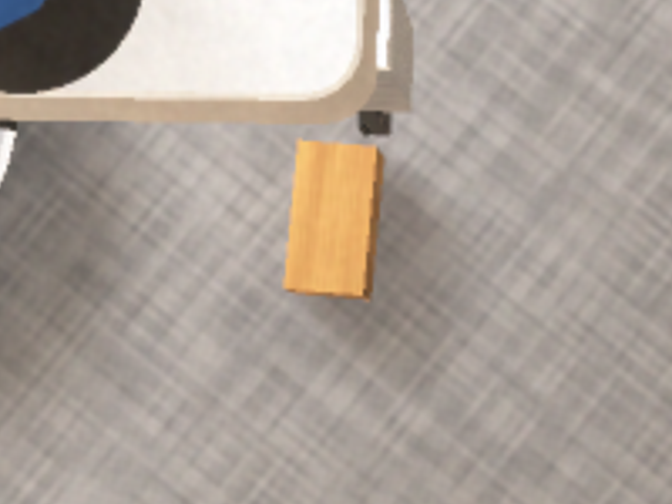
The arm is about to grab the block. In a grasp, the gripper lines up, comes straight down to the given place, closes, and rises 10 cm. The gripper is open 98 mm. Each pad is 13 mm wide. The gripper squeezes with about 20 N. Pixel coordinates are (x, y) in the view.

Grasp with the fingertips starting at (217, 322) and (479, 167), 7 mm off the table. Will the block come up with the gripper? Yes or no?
Yes
